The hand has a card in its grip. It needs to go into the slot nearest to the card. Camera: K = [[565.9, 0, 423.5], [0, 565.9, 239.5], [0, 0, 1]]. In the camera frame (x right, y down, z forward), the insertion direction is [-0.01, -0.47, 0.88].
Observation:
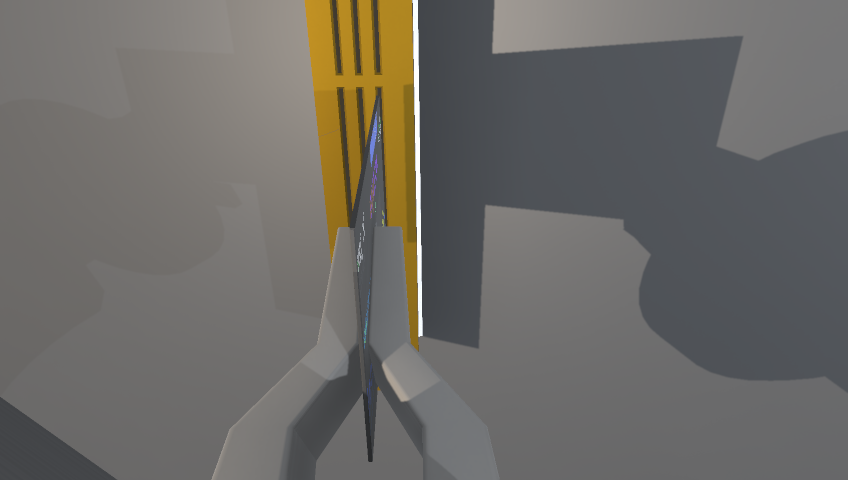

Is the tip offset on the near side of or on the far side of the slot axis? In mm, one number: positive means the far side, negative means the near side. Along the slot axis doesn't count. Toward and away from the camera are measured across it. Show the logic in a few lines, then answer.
Tip at [381, 180], slot at [383, 171]
Gap along the axis ≈ 7.7 mm
Pushed straight in, it lands at [383, 171]
Its miss has a component of 0.1 px to the near side
Scale that way ≈ 2.85 px/mm
Offset = 0.1 / 2.85 = 0.0 mm
=> 0.0
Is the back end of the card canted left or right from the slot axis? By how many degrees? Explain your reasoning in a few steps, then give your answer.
Tip at [381, 180]
50 mm back along its center line: [373, 260]
If it were straight, that would be at [370, 260]
The difference has a component of 2.2 px right
At about 4.2 px/mm, that's 2.2 / 4.2 = 0.5 mm
Its back end leans asin(0.5 / 50) = 1° that way, so its tip points left
=> right, 1°
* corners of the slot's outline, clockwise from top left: [377, 92], [381, 92], [388, 241], [384, 241]
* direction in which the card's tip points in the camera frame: [-0.02, -0.47, 0.88]
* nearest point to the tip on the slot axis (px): [381, 180]
